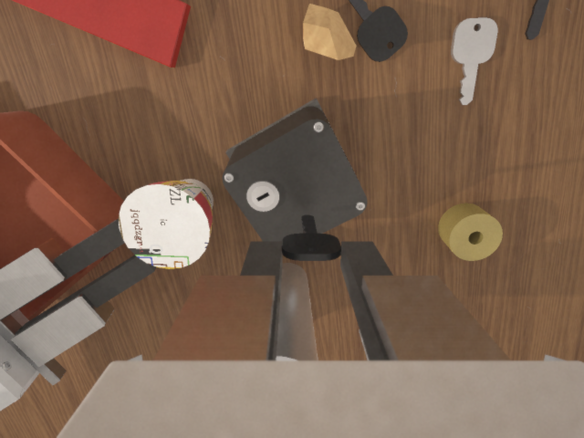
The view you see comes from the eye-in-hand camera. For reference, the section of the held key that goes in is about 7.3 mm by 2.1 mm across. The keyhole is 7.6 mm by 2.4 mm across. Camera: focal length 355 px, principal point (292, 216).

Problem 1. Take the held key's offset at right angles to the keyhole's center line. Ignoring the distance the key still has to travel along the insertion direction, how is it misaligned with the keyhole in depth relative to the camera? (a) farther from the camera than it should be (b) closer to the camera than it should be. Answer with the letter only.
a
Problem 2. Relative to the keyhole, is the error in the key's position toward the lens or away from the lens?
Away from the lens
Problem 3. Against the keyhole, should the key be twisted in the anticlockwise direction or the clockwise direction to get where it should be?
anticlockwise
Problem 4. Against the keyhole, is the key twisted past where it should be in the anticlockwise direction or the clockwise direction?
clockwise
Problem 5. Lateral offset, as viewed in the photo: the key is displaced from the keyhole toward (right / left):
Right
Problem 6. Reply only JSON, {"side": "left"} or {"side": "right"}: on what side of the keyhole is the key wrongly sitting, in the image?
{"side": "right"}
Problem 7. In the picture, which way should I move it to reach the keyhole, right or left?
left
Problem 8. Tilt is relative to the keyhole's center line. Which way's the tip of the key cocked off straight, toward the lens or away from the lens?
Away
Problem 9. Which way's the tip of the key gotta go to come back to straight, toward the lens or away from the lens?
Toward
